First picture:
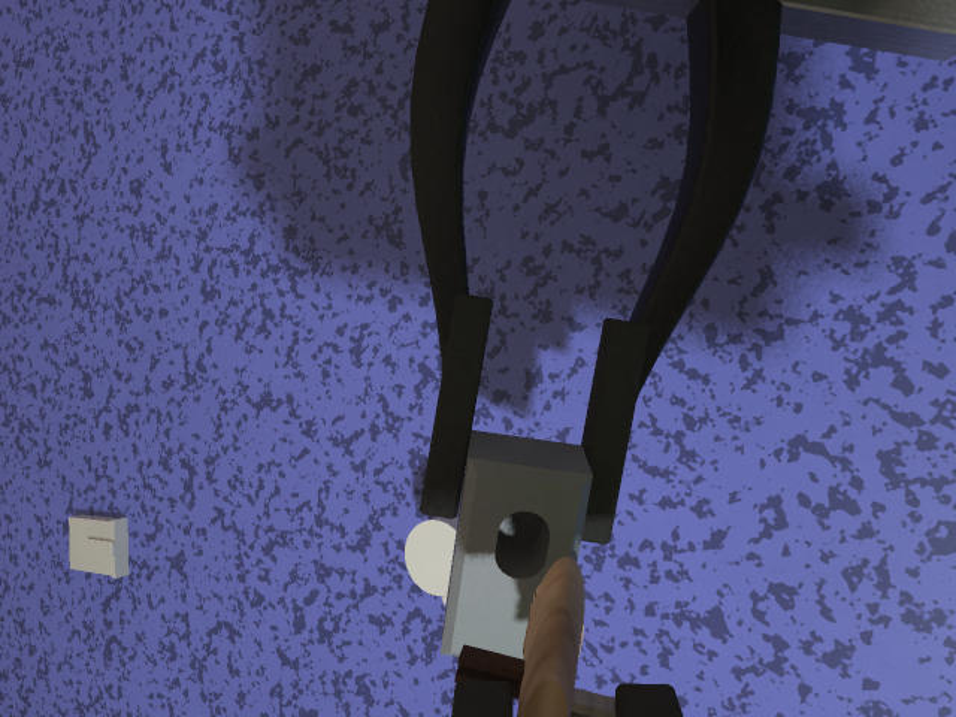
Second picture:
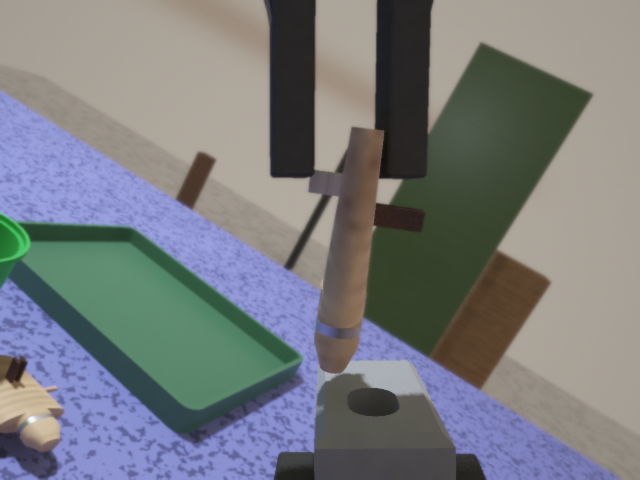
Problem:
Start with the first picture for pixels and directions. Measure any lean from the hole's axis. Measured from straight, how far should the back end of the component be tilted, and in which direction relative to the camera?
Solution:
9.4°, away from the camera
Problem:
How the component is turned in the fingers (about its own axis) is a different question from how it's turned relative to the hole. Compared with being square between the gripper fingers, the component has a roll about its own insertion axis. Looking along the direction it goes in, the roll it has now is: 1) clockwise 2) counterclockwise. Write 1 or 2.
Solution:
1
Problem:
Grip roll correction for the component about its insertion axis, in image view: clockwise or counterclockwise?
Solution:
counterclockwise
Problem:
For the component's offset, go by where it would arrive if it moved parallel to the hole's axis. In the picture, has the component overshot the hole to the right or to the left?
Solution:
It has overshot to the right.
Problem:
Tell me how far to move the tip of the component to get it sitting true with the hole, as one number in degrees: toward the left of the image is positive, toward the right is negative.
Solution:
6.5°
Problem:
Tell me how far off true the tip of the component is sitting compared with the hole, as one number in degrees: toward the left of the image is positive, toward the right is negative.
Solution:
-6.5°
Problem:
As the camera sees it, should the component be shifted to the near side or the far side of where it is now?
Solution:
the near side
